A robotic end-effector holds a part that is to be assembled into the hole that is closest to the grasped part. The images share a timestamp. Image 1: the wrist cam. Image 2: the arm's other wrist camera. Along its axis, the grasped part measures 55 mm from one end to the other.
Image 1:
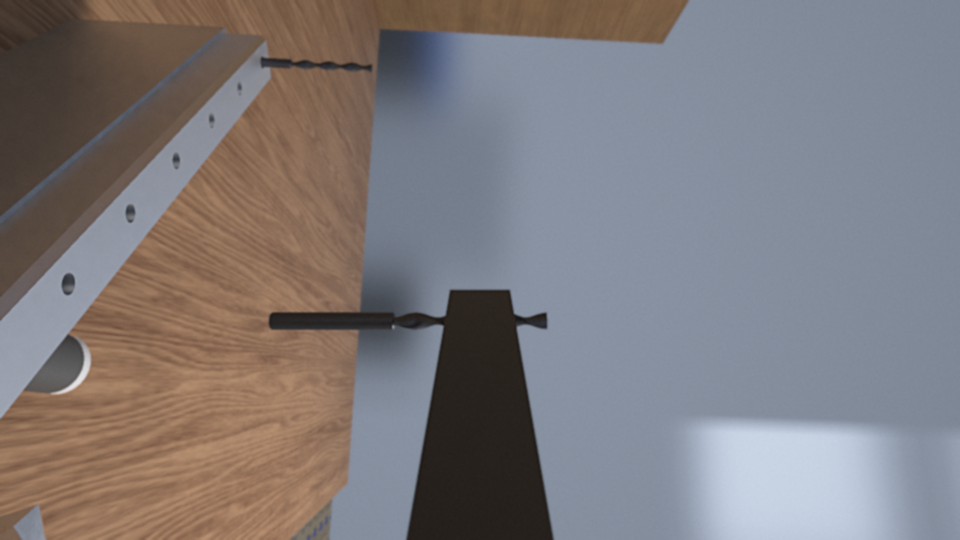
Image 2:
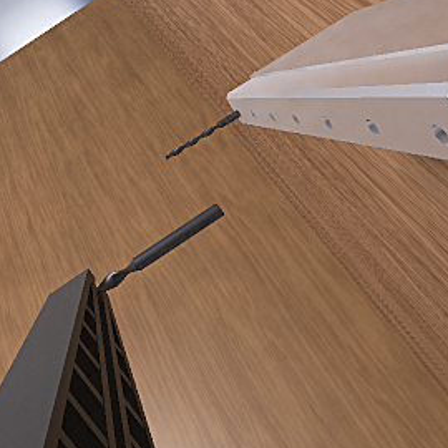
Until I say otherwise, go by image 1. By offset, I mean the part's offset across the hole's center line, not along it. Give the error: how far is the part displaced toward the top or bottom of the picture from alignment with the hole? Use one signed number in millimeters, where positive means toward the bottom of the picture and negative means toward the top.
+6 mm
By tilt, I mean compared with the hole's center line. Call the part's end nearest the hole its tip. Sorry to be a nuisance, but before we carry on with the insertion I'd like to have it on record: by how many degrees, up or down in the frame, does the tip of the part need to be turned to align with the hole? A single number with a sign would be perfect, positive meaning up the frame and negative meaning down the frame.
+2°
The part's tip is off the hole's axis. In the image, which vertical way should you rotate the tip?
Up
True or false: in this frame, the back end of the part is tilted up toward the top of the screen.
True
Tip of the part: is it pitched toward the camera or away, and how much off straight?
Away, 2°
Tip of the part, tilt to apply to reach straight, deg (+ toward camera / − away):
2°
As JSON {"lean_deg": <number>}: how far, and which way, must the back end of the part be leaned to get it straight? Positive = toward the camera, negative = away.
{"lean_deg": -2}
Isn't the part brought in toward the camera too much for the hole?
Yes
